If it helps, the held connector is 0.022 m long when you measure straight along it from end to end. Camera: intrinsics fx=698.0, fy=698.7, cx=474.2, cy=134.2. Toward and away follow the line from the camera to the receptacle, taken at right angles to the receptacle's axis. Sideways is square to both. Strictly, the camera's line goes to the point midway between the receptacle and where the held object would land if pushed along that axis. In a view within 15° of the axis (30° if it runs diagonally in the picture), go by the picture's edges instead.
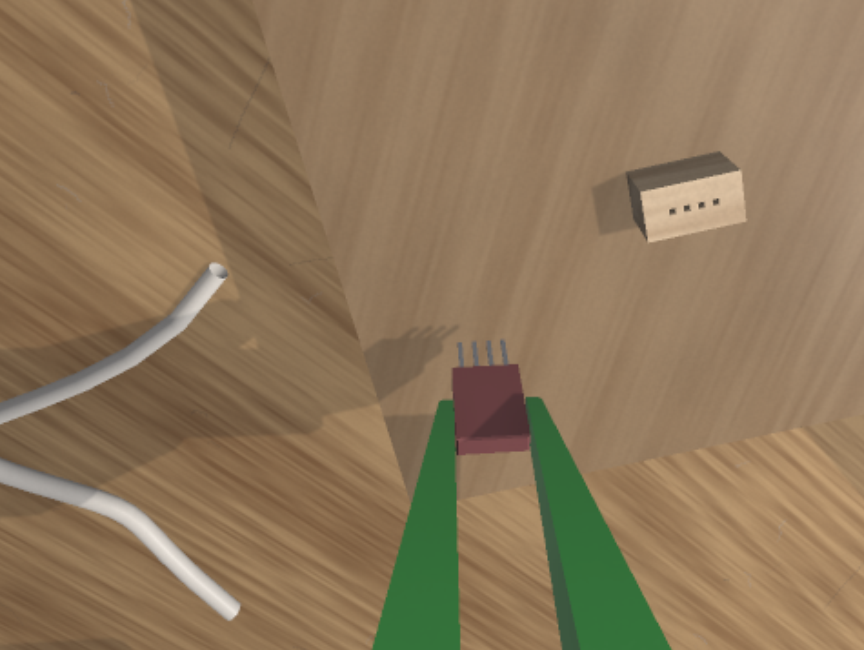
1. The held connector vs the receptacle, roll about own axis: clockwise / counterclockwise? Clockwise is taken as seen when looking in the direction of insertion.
clockwise

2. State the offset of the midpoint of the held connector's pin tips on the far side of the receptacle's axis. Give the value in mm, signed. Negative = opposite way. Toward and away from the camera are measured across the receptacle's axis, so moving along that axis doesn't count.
9.0

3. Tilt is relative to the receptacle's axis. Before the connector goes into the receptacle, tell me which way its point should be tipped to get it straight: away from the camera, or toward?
Away
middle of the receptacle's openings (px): [694, 206]
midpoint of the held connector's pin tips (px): [481, 342]
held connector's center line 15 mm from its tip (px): [489, 410]
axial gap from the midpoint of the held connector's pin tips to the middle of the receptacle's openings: 1.8 mm
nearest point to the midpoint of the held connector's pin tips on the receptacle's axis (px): [697, 211]
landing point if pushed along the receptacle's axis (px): [480, 336]
